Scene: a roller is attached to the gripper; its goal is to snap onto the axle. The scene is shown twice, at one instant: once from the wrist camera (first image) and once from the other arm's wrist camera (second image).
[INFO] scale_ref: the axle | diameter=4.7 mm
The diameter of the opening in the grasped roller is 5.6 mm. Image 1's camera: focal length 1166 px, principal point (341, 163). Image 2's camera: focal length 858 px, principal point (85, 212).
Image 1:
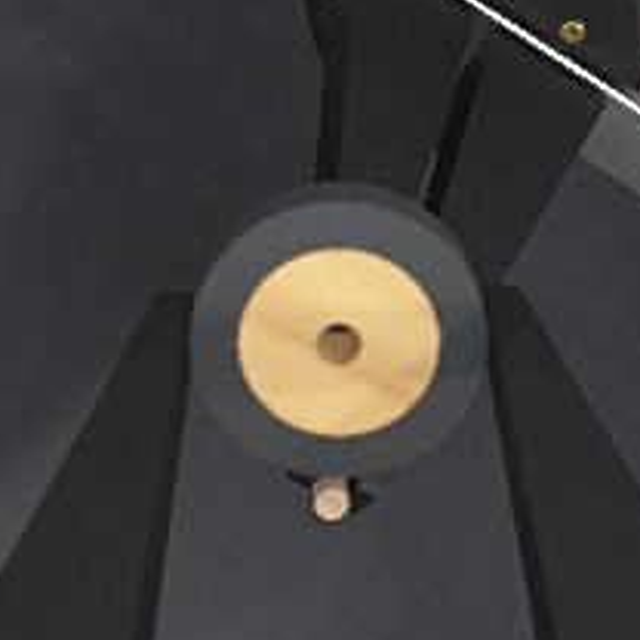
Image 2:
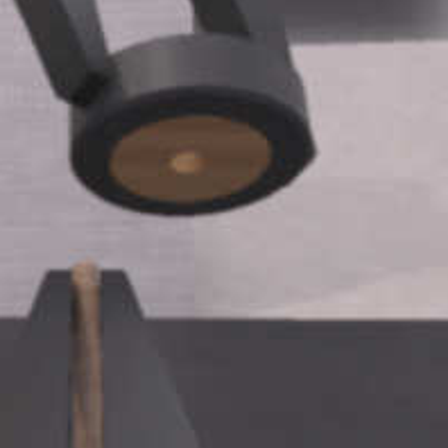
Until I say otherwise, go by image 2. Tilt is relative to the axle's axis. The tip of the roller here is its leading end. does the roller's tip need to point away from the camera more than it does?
yes

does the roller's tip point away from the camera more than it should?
no

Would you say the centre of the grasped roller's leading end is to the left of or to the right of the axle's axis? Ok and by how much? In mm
right, 17.9 mm

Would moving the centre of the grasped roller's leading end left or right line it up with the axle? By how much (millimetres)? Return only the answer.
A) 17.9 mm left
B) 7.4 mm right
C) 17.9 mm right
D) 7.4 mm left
A

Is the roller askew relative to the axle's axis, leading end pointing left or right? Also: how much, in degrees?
left, 2°

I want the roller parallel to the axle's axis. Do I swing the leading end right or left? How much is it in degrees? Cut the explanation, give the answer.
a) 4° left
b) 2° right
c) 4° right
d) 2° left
b

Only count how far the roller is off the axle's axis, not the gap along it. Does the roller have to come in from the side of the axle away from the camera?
No

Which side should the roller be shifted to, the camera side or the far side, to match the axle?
The far side, 24.7 mm.
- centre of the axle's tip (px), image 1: (331, 504)
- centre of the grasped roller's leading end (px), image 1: (338, 314)
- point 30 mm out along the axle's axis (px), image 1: (347, 637)
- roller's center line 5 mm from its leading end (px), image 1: (338, 329)
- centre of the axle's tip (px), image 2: (84, 267)
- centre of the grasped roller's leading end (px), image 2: (189, 162)
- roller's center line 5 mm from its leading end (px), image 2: (187, 135)
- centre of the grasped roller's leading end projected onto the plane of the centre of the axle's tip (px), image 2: (193, 198)
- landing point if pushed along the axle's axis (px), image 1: (335, 298)
